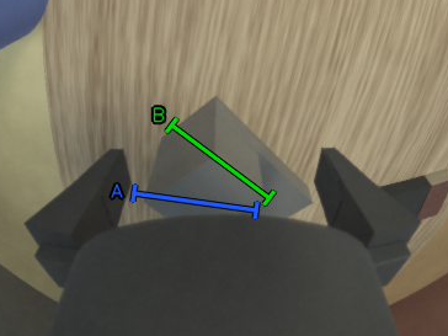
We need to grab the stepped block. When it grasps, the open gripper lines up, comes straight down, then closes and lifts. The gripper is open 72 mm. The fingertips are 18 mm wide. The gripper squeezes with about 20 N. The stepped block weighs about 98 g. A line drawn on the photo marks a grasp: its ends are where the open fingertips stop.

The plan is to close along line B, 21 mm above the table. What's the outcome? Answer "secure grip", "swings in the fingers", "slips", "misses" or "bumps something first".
secure grip
